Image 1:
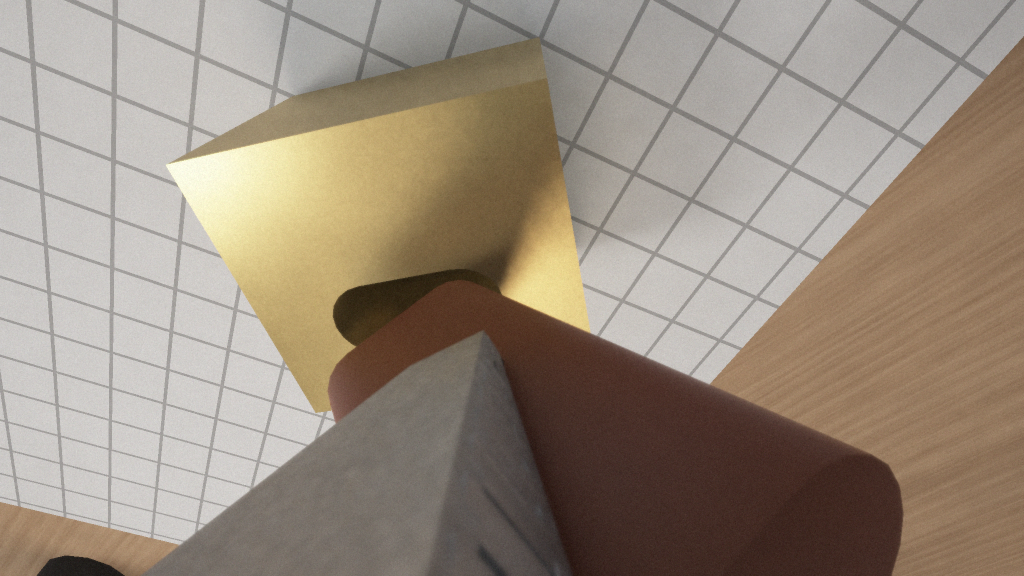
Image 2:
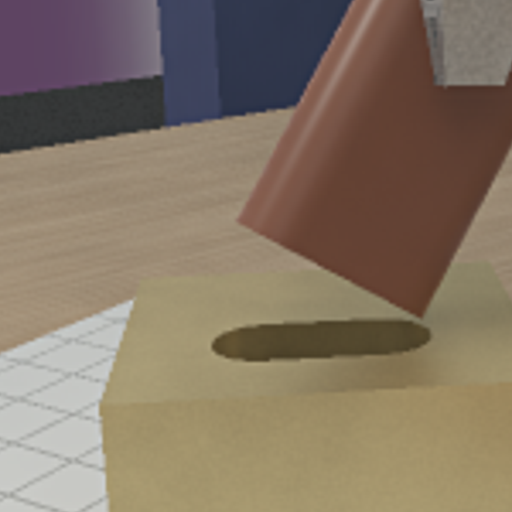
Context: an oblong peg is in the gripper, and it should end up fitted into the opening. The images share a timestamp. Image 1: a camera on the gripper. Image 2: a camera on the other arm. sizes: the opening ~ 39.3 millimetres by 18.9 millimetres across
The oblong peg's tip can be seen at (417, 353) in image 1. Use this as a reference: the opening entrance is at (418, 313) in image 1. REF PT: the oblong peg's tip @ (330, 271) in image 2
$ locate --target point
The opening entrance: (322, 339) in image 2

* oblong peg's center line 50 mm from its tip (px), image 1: (531, 476)
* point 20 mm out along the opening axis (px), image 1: (398, 374)
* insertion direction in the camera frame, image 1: [0.02, -0.54, 0.84]
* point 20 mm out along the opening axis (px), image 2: (317, 230)
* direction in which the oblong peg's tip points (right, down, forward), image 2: [-0.46, 0.88, -0.06]
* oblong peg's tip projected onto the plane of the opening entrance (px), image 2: (333, 340)
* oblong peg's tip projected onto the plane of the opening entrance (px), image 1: (428, 316)

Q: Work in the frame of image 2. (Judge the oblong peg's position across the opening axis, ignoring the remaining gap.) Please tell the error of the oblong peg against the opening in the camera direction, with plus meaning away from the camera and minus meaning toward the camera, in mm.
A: -1.2 mm

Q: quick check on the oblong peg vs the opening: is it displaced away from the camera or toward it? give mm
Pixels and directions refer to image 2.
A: toward the camera, 1.2 mm

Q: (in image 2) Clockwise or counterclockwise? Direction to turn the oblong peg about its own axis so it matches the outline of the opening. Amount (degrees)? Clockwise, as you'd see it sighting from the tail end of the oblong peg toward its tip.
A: clockwise, 16°

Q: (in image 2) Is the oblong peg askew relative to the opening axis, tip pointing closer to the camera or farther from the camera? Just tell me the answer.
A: closer

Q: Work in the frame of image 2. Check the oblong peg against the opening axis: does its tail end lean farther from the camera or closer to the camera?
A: farther

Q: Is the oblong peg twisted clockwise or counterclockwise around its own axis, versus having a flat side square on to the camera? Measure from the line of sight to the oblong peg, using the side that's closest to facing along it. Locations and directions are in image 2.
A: counterclockwise

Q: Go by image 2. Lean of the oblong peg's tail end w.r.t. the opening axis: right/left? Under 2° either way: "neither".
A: right

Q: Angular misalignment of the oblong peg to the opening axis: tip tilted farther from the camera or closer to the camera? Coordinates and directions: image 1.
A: farther

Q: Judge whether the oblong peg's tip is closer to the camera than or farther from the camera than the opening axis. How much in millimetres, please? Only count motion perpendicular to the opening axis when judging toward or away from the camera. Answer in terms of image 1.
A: farther, 0.1 mm

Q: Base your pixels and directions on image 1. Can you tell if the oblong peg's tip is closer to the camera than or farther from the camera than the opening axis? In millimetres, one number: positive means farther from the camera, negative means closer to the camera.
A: +0.1
